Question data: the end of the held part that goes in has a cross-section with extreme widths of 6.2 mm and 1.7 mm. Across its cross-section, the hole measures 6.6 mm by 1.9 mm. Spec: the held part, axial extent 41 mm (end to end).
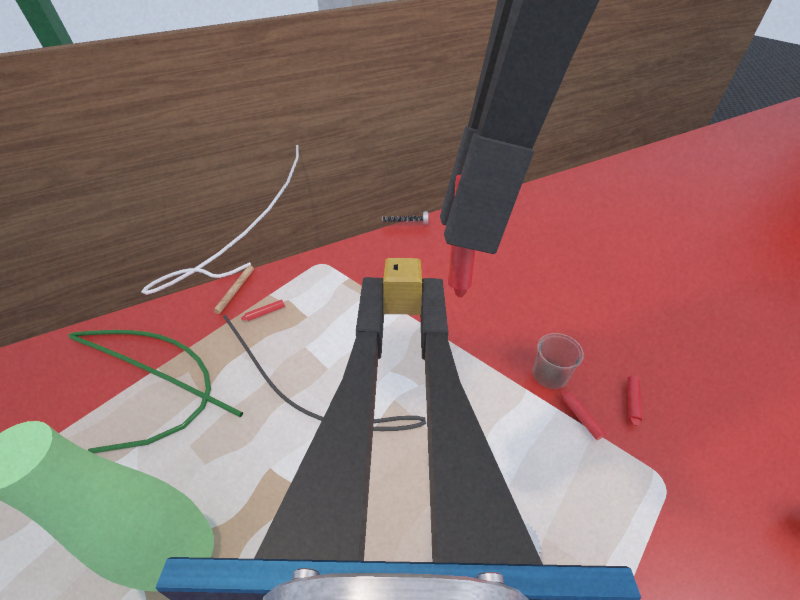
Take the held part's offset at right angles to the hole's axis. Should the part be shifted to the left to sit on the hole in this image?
Yes
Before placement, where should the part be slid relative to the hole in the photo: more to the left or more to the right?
It should be slid more to the left.
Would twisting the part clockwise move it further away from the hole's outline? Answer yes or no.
No
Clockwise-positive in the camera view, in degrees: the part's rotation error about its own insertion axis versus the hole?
-31°
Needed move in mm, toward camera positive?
-22 mm
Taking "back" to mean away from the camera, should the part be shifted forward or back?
back
